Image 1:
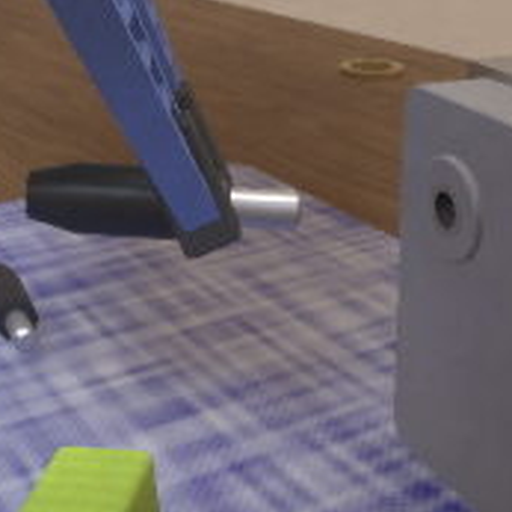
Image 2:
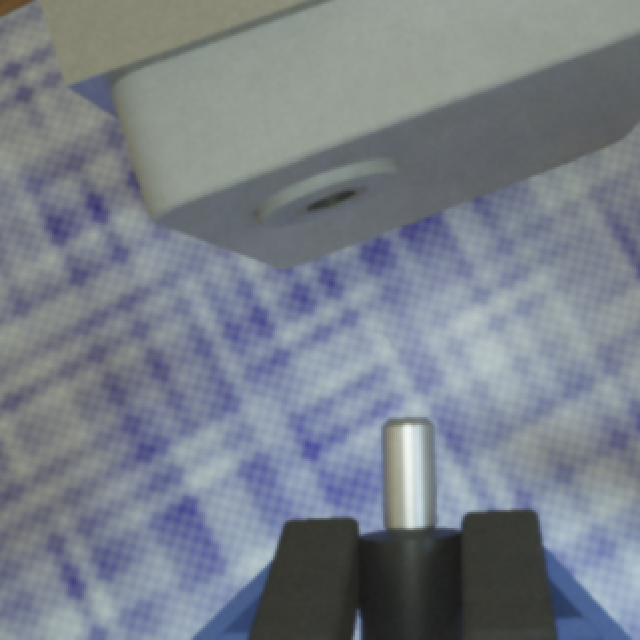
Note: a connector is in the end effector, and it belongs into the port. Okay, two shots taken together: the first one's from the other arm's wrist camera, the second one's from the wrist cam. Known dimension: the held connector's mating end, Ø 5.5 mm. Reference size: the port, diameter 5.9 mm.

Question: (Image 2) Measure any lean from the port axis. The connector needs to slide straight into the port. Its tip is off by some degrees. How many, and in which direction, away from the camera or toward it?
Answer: 4 degrees, away from the camera.
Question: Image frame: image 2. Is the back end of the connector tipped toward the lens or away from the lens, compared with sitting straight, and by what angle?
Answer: Toward the lens, 4°
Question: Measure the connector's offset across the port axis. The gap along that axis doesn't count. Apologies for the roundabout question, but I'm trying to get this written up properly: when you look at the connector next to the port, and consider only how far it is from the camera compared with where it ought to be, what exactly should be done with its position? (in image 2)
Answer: Move it farther from the camera
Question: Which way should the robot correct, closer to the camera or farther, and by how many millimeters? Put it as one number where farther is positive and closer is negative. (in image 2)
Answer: +3.9 mm
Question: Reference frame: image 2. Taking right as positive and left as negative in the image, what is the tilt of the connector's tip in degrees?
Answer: 19°
